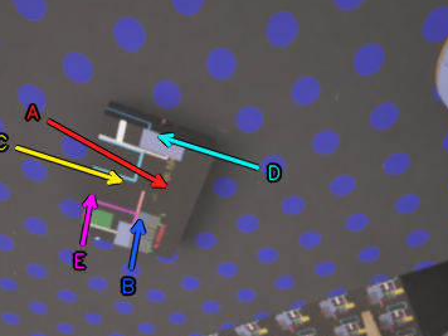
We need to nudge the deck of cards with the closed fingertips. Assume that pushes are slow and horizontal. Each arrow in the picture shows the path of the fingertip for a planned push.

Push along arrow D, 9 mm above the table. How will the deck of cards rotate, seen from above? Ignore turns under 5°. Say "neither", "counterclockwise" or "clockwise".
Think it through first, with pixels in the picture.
The push goes from (257, 167) to (161, 137).
In the picture, it goes mostly left.
The center of mass is at (144, 189).
The push's line passes above the center of mass.
Pushing left, above the center of mass, turns it counterclockwise.
Answer: counterclockwise
